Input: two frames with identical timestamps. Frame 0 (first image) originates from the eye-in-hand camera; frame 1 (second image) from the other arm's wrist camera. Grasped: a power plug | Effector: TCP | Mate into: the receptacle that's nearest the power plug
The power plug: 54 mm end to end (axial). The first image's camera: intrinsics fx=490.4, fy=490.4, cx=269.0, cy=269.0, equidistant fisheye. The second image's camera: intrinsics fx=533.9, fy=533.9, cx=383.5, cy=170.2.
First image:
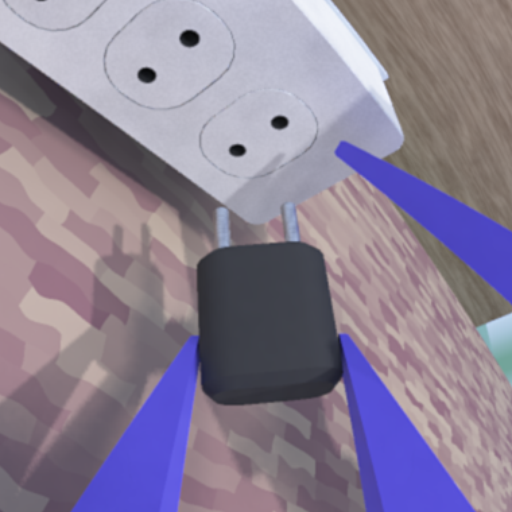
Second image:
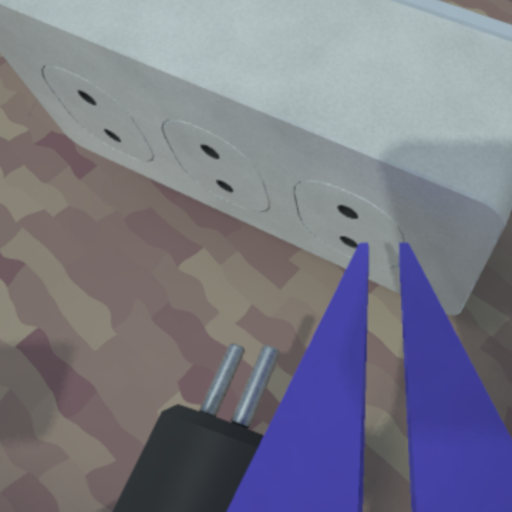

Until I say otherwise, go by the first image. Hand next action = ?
Tilt the power plug's rear end 3.3° to the left and 6.5° toward the viewer, pivoting on its leading end. Twist it 38.6° anticlockwise, as seen from its rear end. Move the power plug 1.9 mm to the right and 5.6 mm away from the viewer. Then push it straight in.

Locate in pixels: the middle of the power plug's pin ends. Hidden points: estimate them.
(254, 208)

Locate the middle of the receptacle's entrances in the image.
(258, 136)

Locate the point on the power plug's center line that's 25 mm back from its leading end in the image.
(262, 286)

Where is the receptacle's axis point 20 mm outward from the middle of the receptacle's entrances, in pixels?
(259, 176)

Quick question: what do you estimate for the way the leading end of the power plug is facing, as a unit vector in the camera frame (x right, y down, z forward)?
[-0.10, -0.87, 0.48]

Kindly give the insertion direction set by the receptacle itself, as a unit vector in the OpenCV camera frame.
[-0.04, -0.81, 0.58]

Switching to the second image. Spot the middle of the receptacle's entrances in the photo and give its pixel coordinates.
(348, 227)

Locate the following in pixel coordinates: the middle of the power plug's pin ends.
(254, 346)

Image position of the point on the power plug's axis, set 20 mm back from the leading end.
(215, 434)

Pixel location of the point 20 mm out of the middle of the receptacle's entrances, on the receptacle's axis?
(313, 290)

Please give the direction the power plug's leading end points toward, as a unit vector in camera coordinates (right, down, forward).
[0.31, -0.81, 0.49]

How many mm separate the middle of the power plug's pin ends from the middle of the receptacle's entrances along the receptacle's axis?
39.0 mm

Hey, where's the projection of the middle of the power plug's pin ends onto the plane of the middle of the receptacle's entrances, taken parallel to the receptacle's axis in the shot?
(330, 216)

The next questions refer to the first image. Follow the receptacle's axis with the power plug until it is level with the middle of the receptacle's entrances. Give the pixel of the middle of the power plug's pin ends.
(252, 124)
